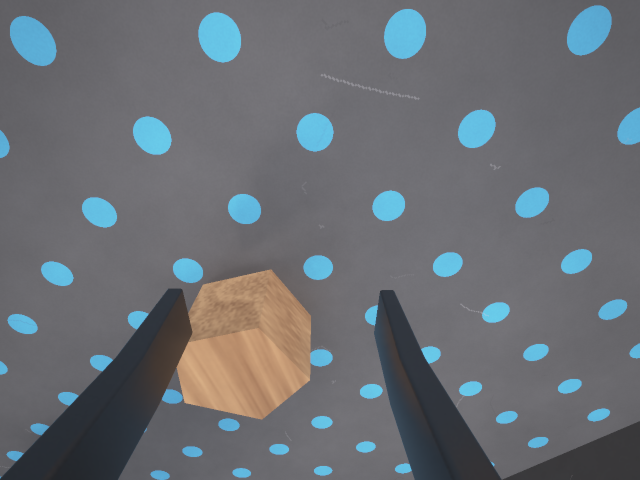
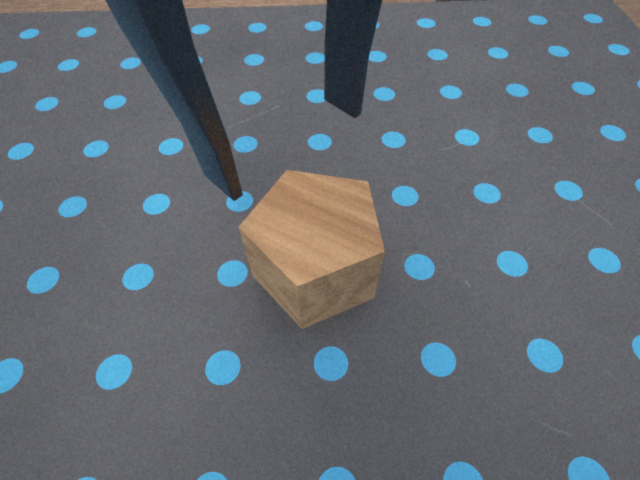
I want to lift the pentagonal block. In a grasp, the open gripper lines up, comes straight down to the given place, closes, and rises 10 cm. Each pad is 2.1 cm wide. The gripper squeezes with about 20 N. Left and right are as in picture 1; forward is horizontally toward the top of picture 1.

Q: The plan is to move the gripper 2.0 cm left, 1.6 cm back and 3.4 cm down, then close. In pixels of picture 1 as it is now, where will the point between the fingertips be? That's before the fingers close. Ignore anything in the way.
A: [249, 289]

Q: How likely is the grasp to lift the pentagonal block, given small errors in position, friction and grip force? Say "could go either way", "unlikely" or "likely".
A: likely
